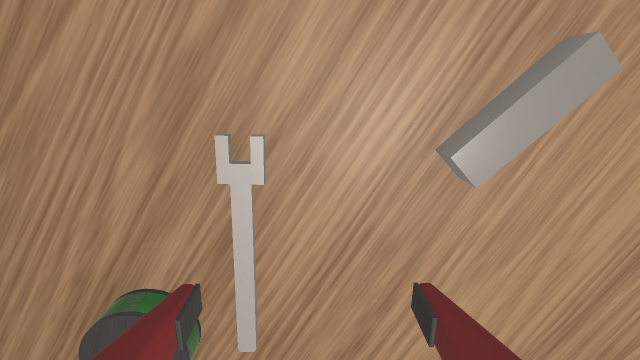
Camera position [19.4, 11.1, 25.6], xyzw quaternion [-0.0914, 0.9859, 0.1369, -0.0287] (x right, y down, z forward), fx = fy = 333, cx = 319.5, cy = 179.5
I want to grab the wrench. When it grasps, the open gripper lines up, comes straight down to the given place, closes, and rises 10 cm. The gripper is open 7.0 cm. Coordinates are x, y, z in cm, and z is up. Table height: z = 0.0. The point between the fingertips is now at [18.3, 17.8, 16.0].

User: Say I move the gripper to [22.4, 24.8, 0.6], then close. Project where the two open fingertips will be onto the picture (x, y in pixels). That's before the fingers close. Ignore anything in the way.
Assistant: [200, 247] and [286, 247]

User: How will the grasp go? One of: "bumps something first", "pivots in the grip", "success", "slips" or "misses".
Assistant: success

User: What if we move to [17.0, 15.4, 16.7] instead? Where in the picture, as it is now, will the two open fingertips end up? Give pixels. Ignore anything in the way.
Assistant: [243, 247] and [478, 247]

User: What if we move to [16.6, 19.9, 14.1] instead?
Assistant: [252, 317] and [423, 315]
